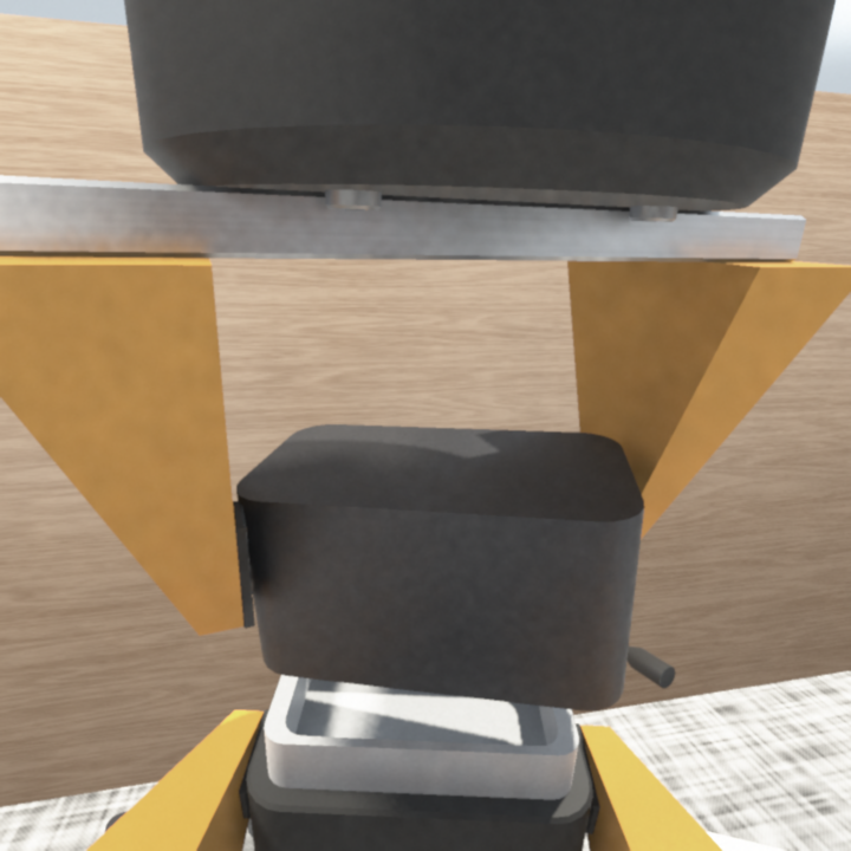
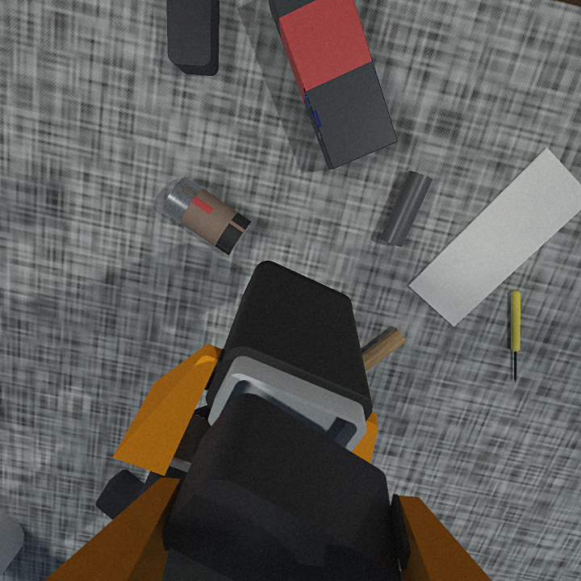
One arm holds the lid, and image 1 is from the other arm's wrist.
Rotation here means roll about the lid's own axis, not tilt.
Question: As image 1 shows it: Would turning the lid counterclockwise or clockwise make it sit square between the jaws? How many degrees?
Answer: counterclockwise, 32°
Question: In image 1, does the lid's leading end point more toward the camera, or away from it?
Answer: away
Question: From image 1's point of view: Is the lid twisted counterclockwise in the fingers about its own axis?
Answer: no
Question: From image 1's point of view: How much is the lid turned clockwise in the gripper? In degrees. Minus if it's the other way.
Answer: 32
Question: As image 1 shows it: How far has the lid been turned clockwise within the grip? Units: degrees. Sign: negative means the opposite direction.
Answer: 32
